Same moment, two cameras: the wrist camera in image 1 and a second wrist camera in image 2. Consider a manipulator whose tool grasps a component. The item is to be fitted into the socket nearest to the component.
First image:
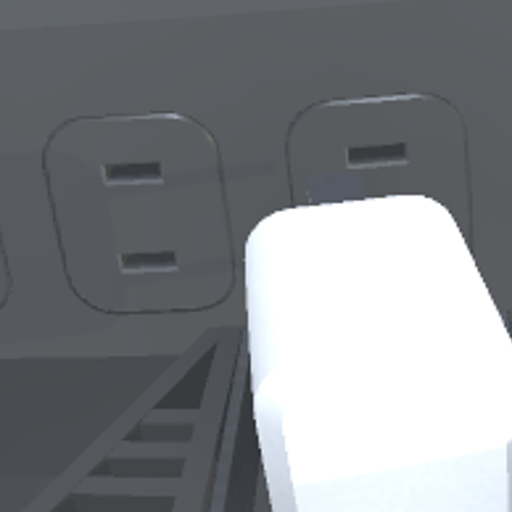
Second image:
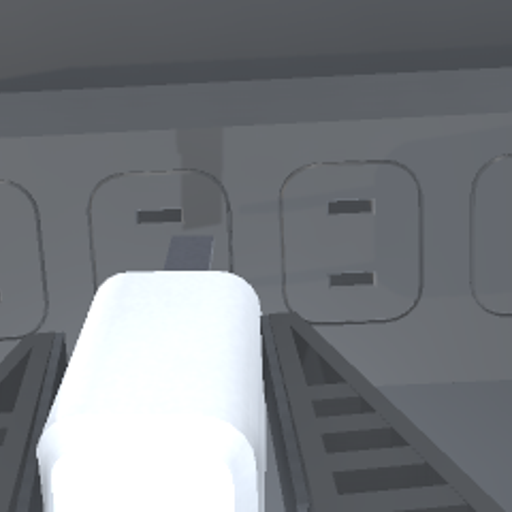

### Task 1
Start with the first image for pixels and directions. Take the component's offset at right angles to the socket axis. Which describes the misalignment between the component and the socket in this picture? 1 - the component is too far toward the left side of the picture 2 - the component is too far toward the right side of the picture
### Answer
1

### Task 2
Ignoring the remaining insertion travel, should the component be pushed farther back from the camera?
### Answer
Yes.

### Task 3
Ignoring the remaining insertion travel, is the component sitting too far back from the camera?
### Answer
No.

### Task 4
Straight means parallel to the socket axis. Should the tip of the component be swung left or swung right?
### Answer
It should be swung right.

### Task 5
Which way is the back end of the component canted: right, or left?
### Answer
It's canted right.

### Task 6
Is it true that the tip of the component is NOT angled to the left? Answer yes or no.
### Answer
no
